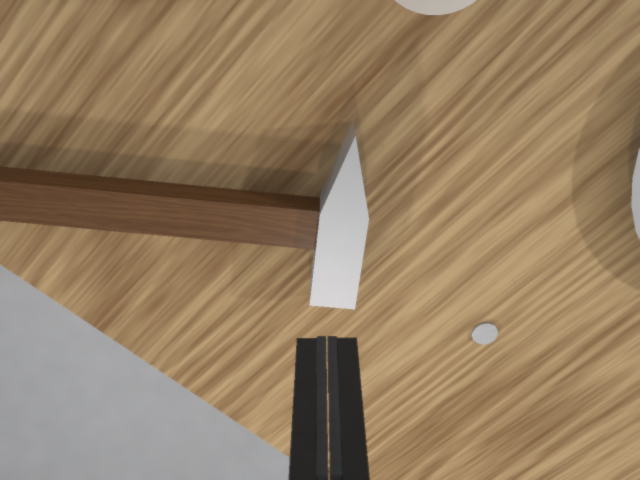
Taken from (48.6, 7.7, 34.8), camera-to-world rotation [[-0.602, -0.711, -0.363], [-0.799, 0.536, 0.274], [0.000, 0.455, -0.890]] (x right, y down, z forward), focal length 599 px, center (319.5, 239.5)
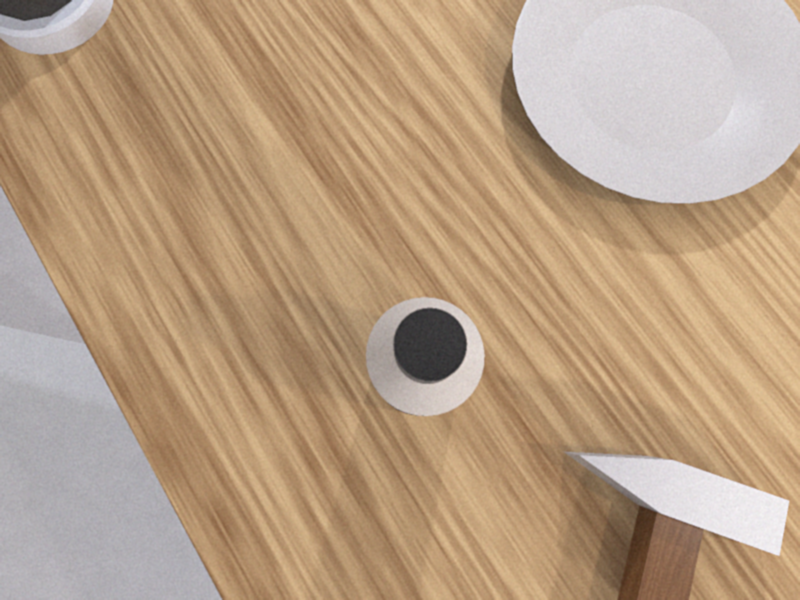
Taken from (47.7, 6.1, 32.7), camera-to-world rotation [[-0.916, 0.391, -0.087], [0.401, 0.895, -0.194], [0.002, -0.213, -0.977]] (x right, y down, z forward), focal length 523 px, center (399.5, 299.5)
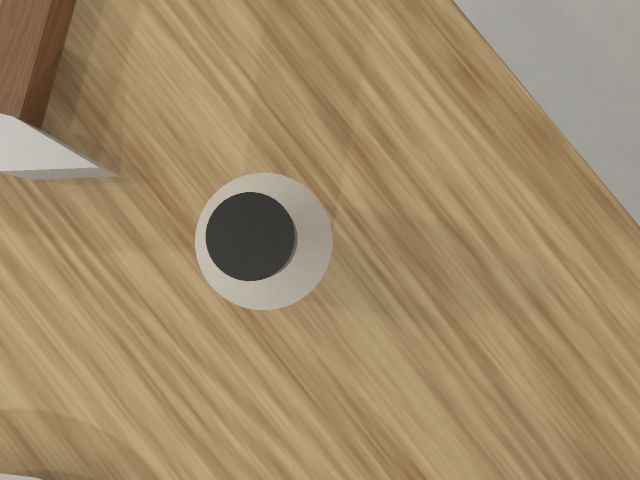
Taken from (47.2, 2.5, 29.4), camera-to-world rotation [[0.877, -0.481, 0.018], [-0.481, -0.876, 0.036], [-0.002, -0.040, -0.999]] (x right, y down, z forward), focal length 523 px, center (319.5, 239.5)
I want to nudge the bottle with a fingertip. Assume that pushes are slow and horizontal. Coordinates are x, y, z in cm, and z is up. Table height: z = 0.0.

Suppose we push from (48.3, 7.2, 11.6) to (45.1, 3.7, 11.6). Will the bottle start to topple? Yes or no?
Yes

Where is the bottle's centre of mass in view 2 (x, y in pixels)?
(421, 362)
